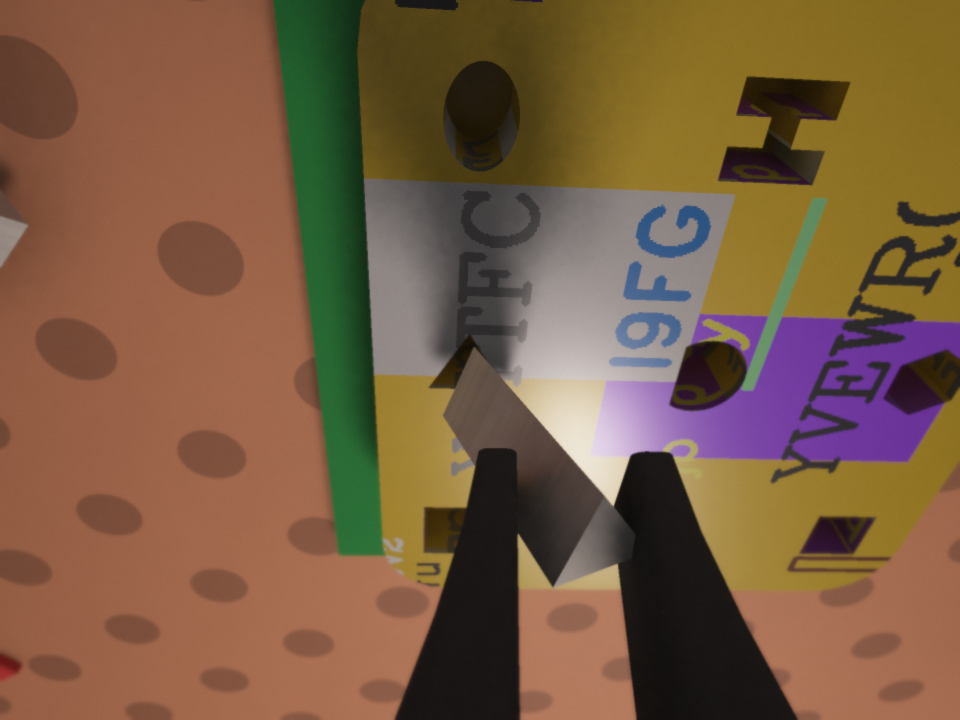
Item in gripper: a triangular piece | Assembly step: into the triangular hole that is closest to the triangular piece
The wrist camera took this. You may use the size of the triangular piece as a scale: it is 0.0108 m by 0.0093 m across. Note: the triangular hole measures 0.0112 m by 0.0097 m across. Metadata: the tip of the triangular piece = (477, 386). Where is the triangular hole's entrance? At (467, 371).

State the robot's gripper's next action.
Swing the triangular piece's rear end 20 degrees to the left and 8 degrees further from the camera, pivoting on its tip. Turn it 5 degrees clockwise, as seen from its rear end. Shift the triangular piece 1.3 mm to the left. Then slide it straight in.
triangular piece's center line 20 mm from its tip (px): (542, 468)
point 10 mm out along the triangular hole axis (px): (468, 417)
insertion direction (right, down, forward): [-0.03, -0.59, 0.81]
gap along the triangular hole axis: 3.5 mm
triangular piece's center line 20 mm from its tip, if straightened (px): (482, 496)
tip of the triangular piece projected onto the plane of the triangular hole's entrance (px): (476, 371)
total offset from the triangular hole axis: 1.3 mm
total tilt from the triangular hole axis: 21 degrees
